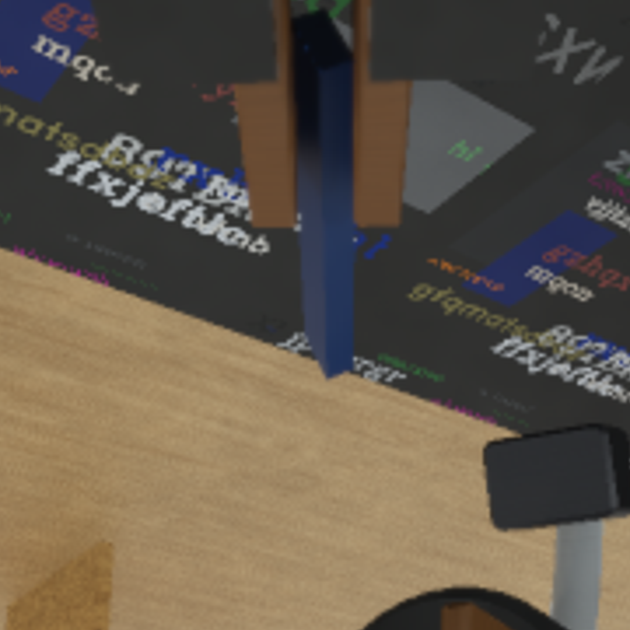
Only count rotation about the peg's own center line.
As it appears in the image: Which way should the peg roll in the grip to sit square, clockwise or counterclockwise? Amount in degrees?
clockwise, 23°
